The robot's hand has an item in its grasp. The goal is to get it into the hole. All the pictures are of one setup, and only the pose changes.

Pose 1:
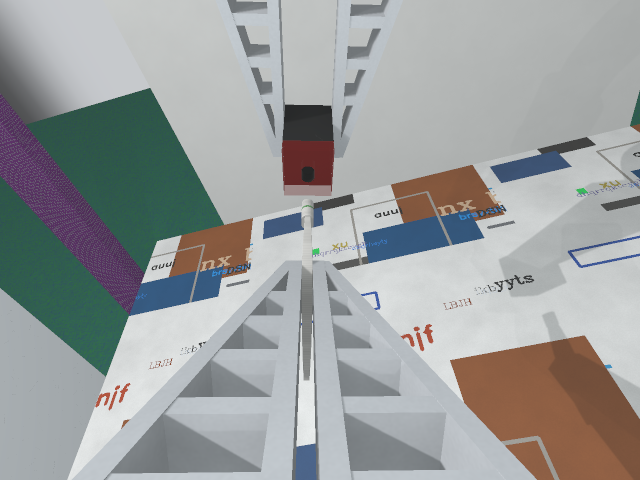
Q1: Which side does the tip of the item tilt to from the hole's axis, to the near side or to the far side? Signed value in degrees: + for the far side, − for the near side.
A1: 0

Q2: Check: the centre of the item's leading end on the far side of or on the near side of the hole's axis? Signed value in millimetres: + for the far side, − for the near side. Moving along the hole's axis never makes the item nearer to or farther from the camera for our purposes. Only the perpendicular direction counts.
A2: 0

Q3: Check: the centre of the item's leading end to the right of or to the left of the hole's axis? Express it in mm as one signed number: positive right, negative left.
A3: 0
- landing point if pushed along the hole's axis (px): (307, 174)
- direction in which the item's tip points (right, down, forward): [-0.02, -0.75, 0.66]

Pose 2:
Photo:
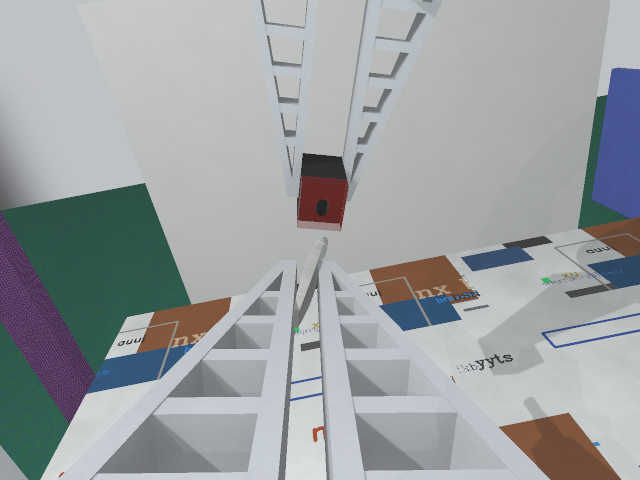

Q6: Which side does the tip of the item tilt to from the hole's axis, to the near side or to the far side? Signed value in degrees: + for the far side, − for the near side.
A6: 19

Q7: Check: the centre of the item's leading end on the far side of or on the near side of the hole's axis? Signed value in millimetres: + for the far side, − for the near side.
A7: 3

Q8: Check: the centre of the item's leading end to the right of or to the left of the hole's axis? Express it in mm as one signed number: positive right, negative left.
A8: -1
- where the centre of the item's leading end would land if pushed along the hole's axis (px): (319, 215)
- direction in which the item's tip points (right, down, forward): [0.11, -0.27, 0.96]

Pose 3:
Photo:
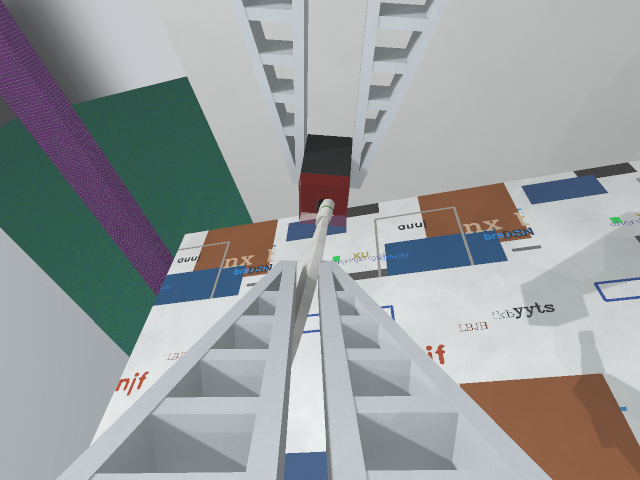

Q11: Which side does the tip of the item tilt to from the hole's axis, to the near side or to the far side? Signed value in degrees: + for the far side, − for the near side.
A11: -1

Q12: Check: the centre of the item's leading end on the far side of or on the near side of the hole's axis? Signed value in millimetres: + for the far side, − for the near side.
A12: -12

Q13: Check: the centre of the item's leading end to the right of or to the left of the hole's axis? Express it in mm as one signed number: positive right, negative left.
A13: 1
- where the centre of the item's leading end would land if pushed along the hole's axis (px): (329, 183)
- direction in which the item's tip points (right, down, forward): [0.19, -0.76, 0.62]

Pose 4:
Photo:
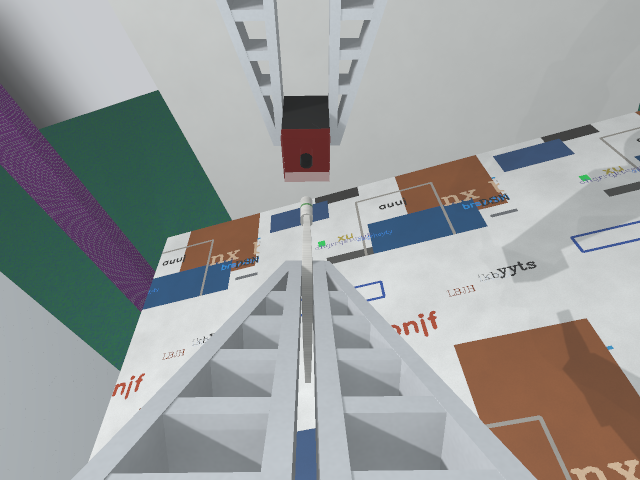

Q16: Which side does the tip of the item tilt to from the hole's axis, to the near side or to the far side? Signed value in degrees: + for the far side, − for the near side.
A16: -3

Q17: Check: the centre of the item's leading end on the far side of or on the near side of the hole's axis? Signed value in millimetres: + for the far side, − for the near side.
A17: -4

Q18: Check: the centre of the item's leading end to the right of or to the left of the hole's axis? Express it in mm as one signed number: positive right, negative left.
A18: 0
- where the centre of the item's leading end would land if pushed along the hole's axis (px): (306, 153)
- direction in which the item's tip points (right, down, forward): [-0.03, -0.78, 0.62]

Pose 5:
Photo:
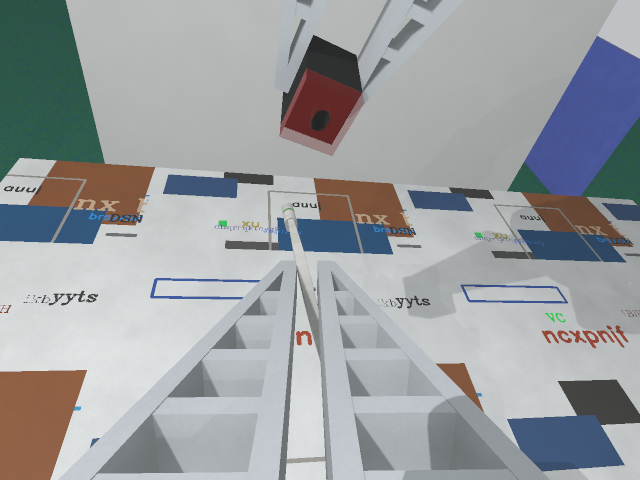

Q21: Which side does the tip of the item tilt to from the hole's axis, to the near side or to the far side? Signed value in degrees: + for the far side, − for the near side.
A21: 4

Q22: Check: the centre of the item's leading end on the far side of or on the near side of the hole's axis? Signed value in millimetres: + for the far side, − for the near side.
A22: 29

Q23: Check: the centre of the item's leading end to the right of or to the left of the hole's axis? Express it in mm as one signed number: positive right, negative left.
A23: -10
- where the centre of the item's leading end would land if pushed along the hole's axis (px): (288, 191)
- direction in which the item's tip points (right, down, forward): [-0.21, -0.71, 0.67]

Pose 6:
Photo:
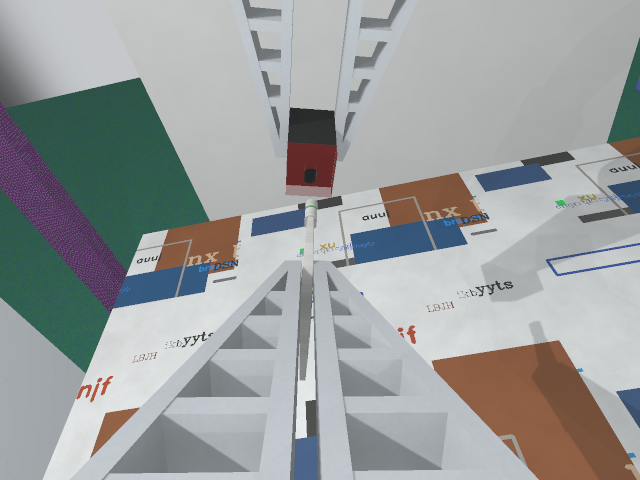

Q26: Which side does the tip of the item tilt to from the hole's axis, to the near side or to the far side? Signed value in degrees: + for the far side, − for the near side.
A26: 0

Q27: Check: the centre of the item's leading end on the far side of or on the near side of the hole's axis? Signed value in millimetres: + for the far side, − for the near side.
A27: -4

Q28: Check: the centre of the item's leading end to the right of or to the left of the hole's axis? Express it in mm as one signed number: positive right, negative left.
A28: 0
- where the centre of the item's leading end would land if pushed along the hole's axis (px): (311, 166)
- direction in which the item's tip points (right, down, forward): [0.02, -0.75, 0.66]

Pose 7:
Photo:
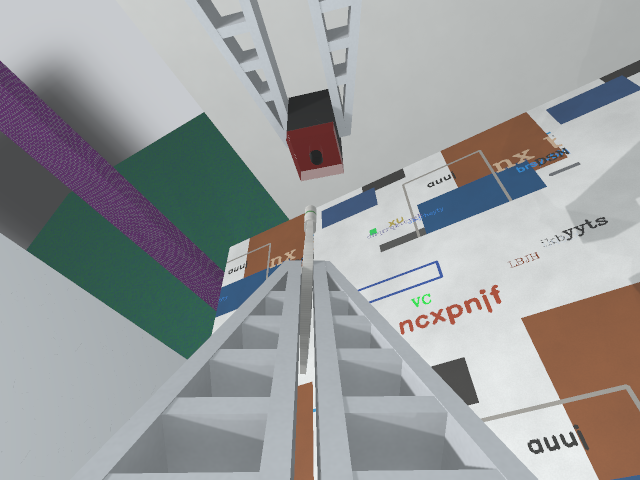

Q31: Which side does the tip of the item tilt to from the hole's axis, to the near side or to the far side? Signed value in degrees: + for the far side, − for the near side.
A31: 8

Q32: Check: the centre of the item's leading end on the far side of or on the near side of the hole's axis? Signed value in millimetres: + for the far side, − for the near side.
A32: 0

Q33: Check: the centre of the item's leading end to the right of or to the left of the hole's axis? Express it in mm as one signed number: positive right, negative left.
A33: -2
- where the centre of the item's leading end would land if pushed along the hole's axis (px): (310, 157)
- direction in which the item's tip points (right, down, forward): [0.01, -0.67, 0.74]

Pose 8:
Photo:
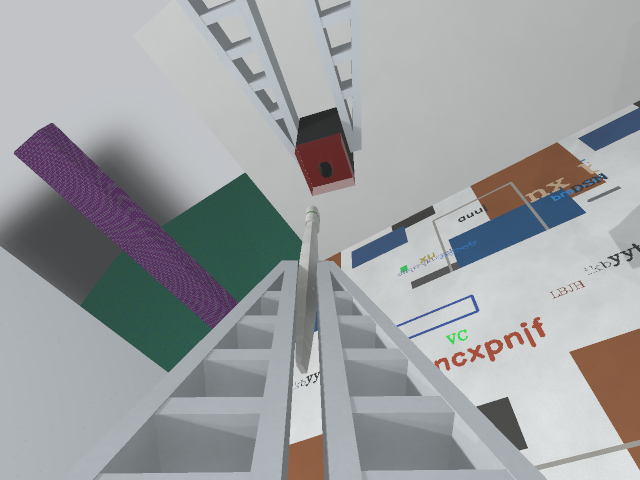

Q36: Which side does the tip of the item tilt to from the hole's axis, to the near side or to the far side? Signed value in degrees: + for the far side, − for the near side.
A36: 1

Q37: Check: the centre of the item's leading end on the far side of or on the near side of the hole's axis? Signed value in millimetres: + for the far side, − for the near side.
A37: 1

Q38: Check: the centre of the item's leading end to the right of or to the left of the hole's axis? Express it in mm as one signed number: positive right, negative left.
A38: -4
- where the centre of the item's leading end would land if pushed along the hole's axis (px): (316, 171)
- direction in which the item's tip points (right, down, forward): [0.04, -0.67, 0.74]
